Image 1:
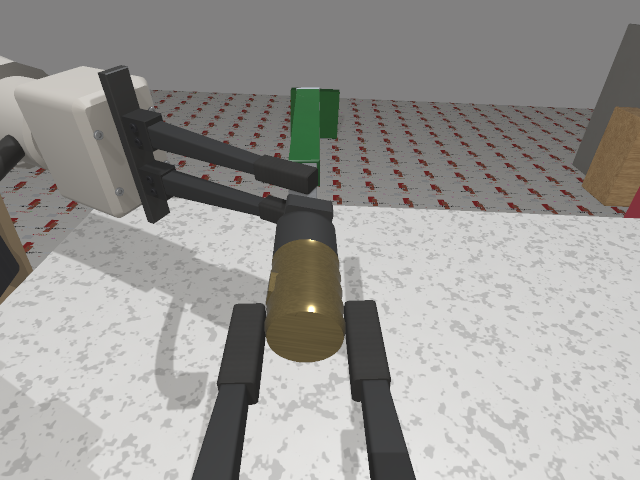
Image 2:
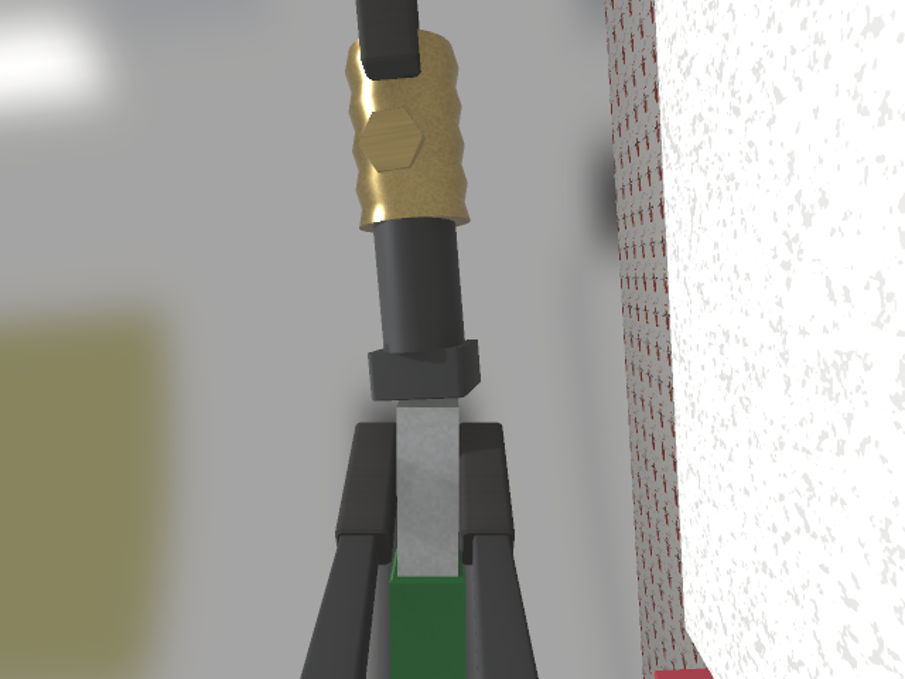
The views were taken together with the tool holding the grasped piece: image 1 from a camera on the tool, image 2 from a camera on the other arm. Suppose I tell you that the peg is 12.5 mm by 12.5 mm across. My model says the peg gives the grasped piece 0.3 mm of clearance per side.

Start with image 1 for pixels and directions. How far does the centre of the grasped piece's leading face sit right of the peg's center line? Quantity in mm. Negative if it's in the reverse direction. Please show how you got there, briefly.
Leading end at [306, 216], peg at [302, 214]
Gap along the axis ≈ 1.8 mm
Pushed straight on, it lands at [306, 214]
Its miss has a component of 3.7 px right
Scale that way ≈ 2.27 px/mm
Offset = 3.7 / 2.27 = 1.6 mm
=> 1.6
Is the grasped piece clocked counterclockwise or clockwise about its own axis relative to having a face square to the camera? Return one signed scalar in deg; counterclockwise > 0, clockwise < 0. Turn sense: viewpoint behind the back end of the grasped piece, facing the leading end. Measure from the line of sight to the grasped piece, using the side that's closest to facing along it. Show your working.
Across its leading end, its midline runs from [283, 212] to [328, 220]
Square to the camera, that would run from [283, 216] to [328, 216]
So it's rolled about 10° clockwise
=> -10
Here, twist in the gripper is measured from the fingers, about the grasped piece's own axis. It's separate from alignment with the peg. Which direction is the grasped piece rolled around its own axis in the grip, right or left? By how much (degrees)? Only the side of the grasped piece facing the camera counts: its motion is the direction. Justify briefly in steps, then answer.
Across its leading end, its midline runs from [283, 212] to [328, 220]
Square in the fingers, that would run from [283, 217] to [328, 216]
So it's rolled about 13° right
=> 13° right
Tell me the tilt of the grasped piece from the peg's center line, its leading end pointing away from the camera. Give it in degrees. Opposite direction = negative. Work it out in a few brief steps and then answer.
Leading end at [306, 216]
50 mm back along its center line: [305, 292]
If it were straight, that would be at [302, 301]
The difference has a component of 8.5 px toward the camera
At about 2.06 px/mm, that's 8.5 / 2.06 = 4.1 mm
Its back end leans asin(4.1 / 50) = 5° that way, so its leading end points away from the camera
=> 5
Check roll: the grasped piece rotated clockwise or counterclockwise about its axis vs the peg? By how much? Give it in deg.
13° clockwise
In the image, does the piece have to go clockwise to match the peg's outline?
No.
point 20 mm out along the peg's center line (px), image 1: [301, 242]
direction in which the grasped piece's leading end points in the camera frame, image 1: [-0.02, -0.55, 0.83]
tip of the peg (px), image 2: [428, 401]
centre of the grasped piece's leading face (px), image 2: [429, 391]
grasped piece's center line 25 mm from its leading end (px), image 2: [419, 274]
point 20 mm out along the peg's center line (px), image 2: [428, 306]
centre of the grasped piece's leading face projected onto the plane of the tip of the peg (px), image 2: [429, 399]
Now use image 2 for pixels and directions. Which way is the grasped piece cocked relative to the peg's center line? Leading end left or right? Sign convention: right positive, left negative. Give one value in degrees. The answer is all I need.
5
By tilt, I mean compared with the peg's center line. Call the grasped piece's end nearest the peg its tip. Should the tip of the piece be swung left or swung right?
It should be swung left.
